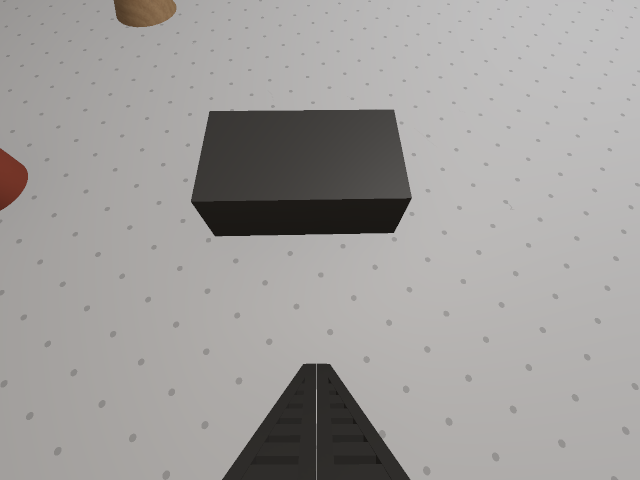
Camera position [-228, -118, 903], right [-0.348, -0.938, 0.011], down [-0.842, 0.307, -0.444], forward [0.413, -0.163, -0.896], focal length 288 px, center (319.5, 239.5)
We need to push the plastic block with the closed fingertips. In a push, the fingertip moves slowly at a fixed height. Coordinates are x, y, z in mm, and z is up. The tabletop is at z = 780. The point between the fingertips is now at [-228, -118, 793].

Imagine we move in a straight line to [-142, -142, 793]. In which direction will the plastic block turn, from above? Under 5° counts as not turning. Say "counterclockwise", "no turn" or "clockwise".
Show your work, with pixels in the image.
The push goes from [316, 382] to [303, 176].
In the image, it goes mostly up.
The center of mass is at [303, 173].
The push's line passes through the center of mass.
Pushing up, through the center of mass, slides it with almost no turn.
Answer: no turn

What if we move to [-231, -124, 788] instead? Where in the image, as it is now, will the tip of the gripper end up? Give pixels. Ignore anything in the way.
[337, 386]

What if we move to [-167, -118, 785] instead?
[271, 243]

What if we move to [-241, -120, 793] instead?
[338, 423]
